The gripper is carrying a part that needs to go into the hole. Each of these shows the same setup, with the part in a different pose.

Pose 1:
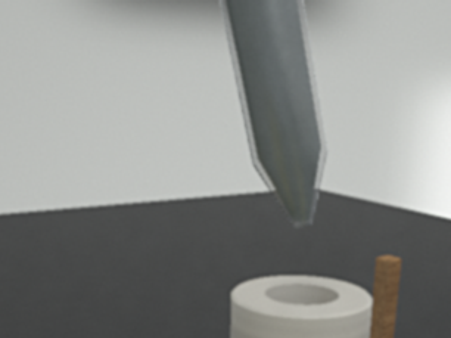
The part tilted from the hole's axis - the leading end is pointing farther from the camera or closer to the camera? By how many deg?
1 deg farther

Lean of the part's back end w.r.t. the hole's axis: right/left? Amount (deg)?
13 deg left

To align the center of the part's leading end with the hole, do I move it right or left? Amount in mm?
0 mm
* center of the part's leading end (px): (302, 225)
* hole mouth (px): (302, 293)
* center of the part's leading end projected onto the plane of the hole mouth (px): (299, 296)

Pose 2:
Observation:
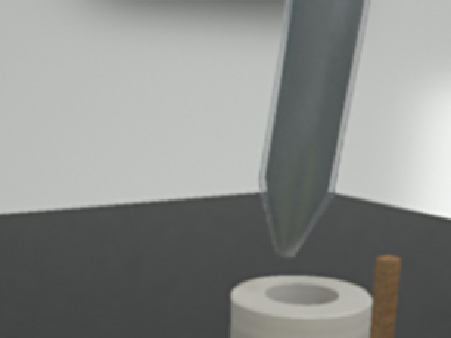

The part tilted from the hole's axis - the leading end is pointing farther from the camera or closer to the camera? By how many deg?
1 deg closer

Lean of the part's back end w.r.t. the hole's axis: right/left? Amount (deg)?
8 deg right

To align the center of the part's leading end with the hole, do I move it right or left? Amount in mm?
3 mm right
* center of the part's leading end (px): (284, 255)
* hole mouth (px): (302, 293)
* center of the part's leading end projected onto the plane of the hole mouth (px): (283, 299)

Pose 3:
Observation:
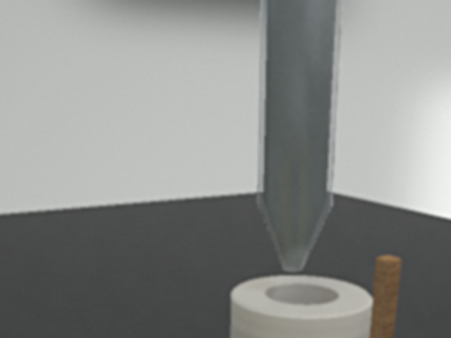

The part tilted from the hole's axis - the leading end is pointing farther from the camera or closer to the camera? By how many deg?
0 deg

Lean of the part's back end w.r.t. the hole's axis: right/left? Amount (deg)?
0 deg

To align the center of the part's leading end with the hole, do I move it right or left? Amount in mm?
2 mm right
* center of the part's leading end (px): (292, 269)
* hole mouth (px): (302, 293)
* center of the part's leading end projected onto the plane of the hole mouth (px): (291, 296)

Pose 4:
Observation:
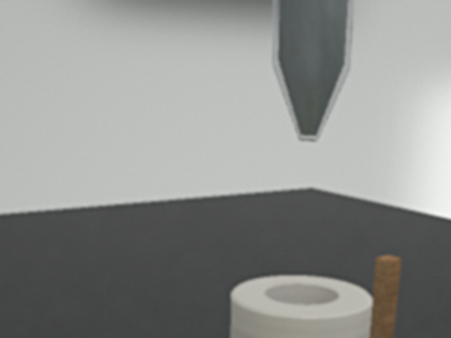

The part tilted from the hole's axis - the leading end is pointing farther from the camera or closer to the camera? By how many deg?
0 deg

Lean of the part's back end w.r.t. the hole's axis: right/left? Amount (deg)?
0 deg

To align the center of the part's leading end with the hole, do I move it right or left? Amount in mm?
0 mm
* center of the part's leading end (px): (308, 140)
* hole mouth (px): (302, 293)
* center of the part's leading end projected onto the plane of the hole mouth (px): (302, 293)

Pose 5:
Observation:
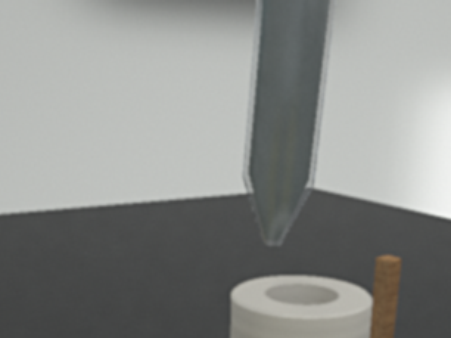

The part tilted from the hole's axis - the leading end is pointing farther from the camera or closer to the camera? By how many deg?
2 deg farther

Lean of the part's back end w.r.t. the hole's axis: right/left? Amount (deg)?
4 deg right

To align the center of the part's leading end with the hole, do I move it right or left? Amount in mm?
5 mm right
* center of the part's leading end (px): (271, 243)
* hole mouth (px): (302, 293)
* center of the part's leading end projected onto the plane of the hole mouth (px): (270, 284)

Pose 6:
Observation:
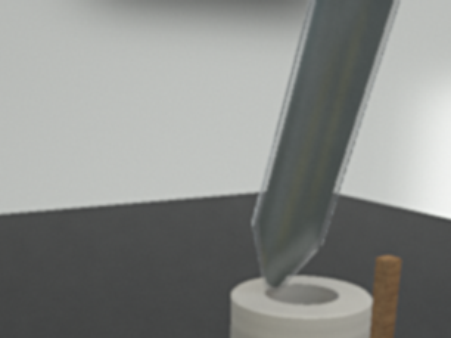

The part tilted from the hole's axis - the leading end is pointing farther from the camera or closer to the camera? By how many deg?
14 deg farther

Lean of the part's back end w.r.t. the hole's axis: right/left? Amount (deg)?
13 deg right

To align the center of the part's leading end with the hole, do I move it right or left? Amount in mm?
5 mm right
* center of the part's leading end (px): (271, 287)
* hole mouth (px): (302, 293)
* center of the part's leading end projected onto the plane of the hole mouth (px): (271, 291)

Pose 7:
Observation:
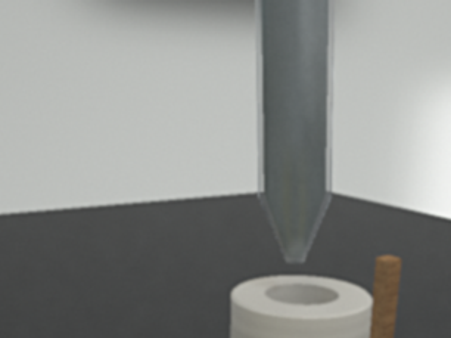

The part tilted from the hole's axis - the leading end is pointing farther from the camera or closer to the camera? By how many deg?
2 deg closer

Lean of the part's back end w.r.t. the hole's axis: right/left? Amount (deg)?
2 deg left

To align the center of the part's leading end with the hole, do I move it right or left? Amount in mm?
1 mm right
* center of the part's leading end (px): (294, 261)
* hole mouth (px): (302, 293)
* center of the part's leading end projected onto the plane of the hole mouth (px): (293, 292)
